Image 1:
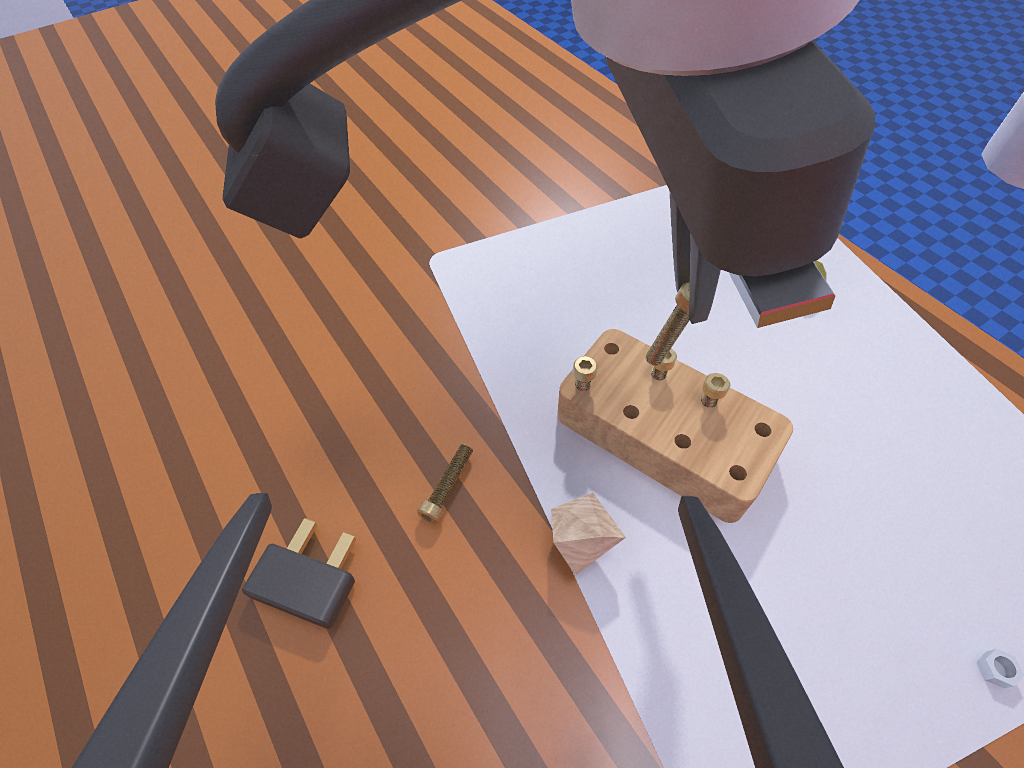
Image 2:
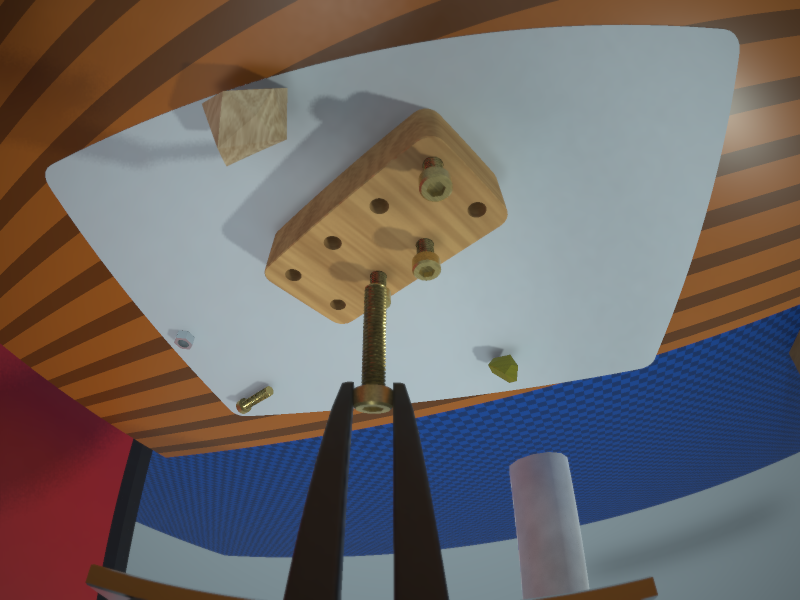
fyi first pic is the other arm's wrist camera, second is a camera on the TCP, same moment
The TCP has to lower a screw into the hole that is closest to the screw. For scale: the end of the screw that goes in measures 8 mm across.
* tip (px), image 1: (653,359)
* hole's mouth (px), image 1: (631,411)
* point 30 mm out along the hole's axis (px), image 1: (640,378)
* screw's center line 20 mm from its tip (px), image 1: (671,330)
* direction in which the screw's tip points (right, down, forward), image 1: [-0.21, 0.58, 0.79]
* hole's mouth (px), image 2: (379,206)
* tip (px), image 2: (375,288)
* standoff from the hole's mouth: 44.5 mm
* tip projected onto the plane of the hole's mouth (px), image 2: (378,213)
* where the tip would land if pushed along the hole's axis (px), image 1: (638,411)

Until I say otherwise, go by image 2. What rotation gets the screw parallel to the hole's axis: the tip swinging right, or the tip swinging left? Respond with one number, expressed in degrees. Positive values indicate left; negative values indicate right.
-1

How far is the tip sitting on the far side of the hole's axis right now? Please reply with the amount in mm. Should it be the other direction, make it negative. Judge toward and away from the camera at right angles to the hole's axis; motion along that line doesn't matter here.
3.6

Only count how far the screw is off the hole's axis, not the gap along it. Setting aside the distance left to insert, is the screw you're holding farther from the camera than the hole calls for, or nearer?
Farther

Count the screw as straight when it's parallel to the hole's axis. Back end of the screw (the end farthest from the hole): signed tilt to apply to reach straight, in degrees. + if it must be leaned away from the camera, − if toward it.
-13°

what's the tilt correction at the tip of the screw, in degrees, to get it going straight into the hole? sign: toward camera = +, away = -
-13°

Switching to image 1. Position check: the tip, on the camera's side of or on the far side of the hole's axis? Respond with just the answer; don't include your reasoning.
far side

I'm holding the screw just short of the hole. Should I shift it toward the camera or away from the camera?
I should shift it toward the camera.
